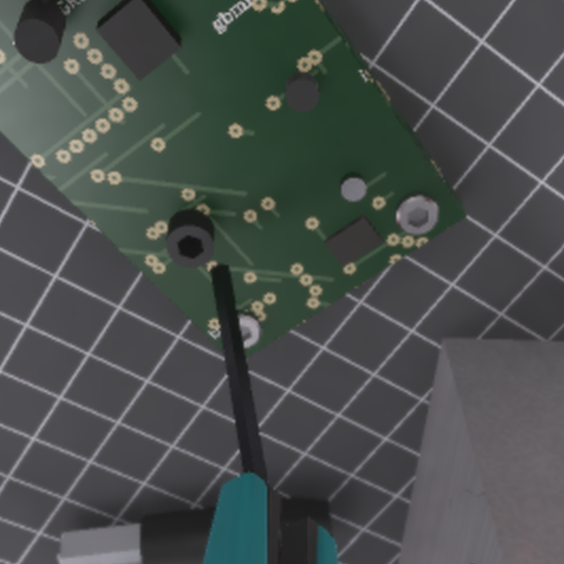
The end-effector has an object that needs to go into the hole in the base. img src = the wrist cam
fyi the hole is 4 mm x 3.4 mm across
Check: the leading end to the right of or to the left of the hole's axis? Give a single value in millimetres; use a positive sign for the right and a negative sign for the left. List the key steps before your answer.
Leading end at (220, 270), hole at (190, 247)
Gap along the axis ≈ 3.6 mm
Pushed straight in, it lands at (220, 257)
Its miss has a component of 29.9 px to the right
Scale that way ≈ 7.13 px/mm
Offset = 29.9 / 7.13 = 4.2 mm
=> 4.2
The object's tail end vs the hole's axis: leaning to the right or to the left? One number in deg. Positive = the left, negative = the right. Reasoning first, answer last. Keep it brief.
Leading end at (220, 270)
30 mm back along its center line: (247, 427)
If it were straight, that would be at (221, 406)
The difference has a component of 26.9 px to the right
At about 8.34 px/mm, that's 26.9 / 8.34 = 3.2 mm
Its tail end leans asin(3.2 / 30) = 6° that way, so its leading end points to the left
=> -6
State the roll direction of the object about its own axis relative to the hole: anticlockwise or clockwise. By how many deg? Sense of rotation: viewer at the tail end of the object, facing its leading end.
2 degrees anticlockwise
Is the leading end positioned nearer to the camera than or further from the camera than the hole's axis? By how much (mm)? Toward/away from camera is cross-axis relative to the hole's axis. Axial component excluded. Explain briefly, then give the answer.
Leading end at (220, 270), hole at (190, 247)
Gap along the axis ≈ 3.6 mm
Pushed straight in, it lands at (220, 257)
Its miss has a component of 9.0 px further from the camera
Scale that way ≈ 6.2 px/mm
Offset = 9.0 / 6.2 = 1.5 mm
=> 1.5 mm further
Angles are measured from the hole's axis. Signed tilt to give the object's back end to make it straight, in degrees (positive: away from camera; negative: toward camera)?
-7°
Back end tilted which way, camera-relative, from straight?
Away from the camera.
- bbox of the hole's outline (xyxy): [177, 235, 203, 258]
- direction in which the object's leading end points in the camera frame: [-0.19, -0.77, 0.61]
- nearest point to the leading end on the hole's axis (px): (190, 260)
